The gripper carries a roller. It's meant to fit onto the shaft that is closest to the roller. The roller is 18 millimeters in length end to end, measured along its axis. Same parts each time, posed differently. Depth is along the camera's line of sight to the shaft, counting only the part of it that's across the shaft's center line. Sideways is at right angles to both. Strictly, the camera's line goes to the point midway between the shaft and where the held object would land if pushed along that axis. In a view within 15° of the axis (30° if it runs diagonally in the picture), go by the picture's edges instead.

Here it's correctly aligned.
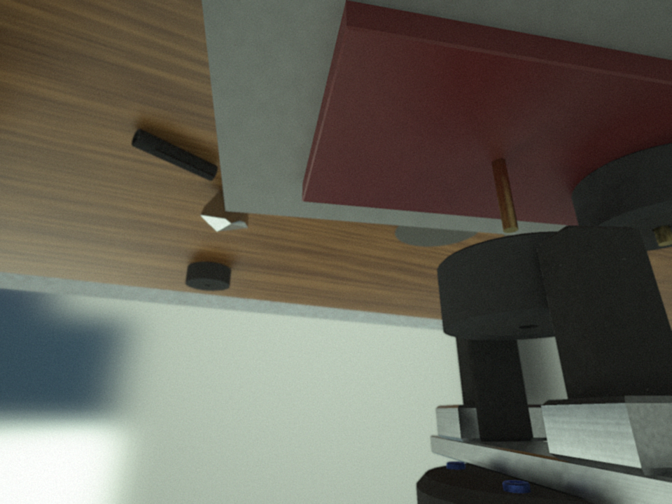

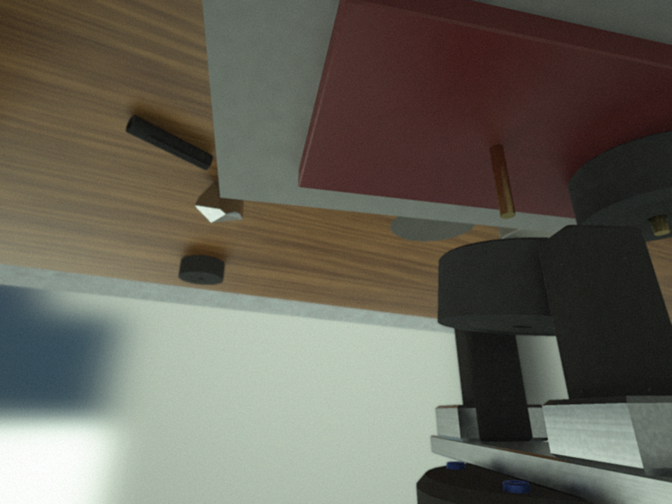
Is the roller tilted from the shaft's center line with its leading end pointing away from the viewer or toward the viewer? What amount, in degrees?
toward, 3°

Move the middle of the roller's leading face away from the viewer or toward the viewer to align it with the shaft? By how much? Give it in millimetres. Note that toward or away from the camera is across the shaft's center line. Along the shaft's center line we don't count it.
toward, 1.8 mm

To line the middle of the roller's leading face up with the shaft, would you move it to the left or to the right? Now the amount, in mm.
left, 1.0 mm

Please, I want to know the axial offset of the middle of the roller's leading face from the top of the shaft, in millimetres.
13.7 mm

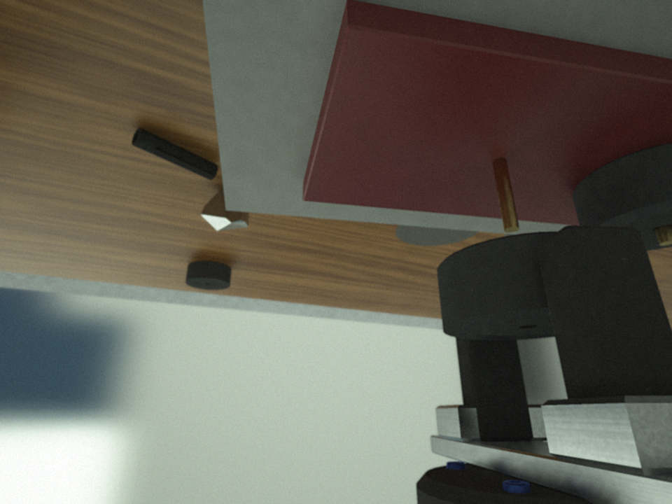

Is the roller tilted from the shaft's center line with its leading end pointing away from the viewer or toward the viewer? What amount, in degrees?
0°

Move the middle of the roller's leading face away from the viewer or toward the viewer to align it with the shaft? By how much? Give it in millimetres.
toward, 0.1 mm

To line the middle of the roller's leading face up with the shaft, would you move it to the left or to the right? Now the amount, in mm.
right, 0.3 mm

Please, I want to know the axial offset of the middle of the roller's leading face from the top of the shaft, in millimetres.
10.1 mm

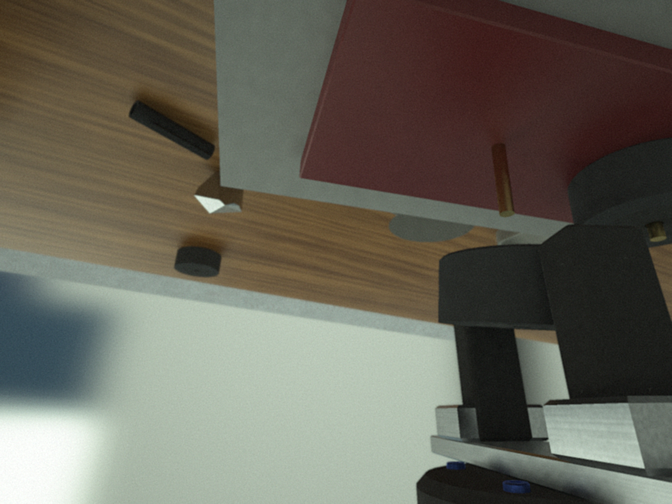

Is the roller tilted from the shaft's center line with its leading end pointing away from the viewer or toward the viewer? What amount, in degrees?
toward, 9°

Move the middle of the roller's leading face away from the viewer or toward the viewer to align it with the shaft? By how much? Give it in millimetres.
toward, 1.1 mm

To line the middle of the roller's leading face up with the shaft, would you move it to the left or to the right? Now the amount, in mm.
left, 1.9 mm

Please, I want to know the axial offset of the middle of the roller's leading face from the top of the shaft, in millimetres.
14.4 mm

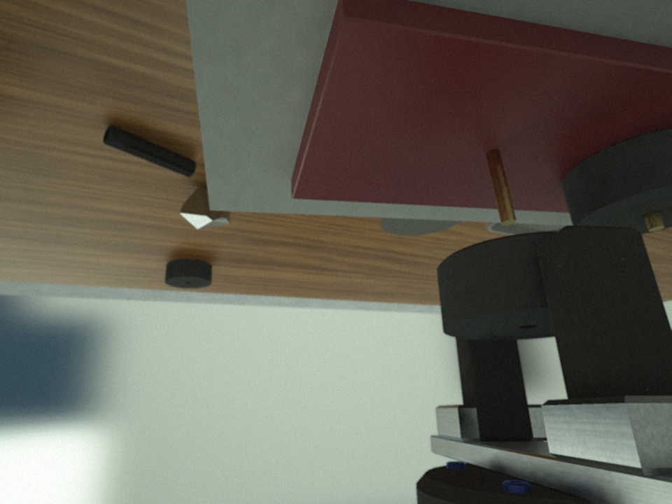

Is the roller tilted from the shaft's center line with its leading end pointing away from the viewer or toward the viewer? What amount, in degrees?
away, 3°

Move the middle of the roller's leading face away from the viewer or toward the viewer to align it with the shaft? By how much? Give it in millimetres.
toward, 1.6 mm

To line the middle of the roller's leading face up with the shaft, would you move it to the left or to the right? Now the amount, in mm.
right, 0.3 mm

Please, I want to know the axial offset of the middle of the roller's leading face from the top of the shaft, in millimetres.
11.7 mm
